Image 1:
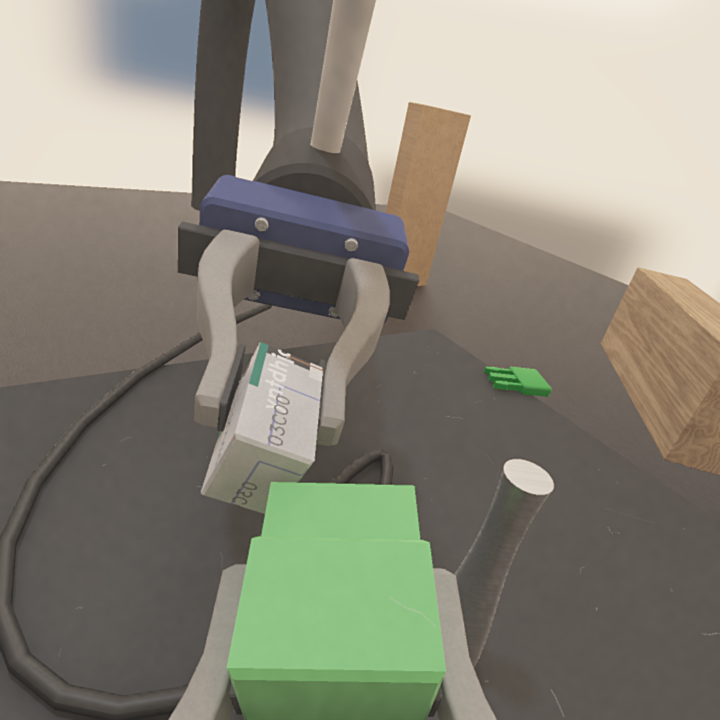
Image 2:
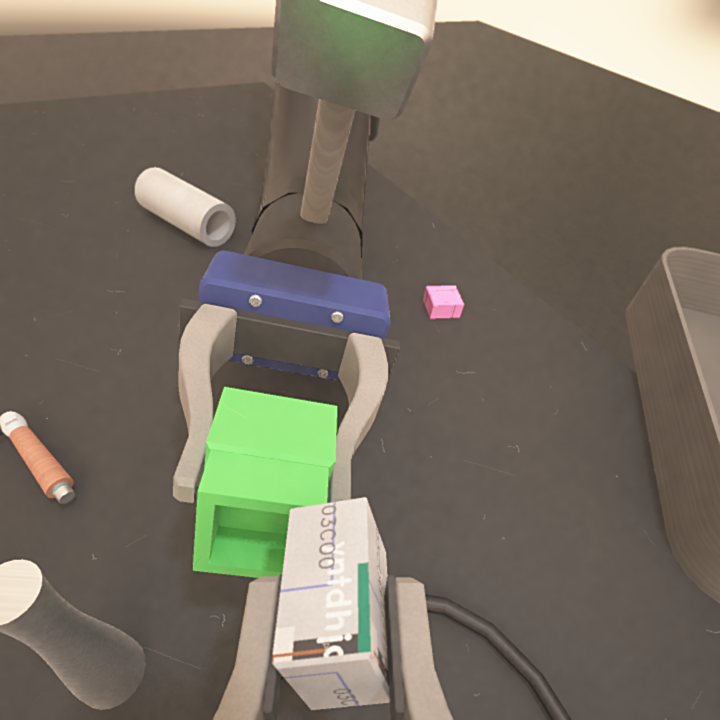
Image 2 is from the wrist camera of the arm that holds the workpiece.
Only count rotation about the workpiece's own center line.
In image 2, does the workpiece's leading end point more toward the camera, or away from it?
away
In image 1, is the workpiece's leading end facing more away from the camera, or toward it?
toward
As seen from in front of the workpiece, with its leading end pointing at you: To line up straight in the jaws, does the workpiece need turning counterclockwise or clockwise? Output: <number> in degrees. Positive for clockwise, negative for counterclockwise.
-15
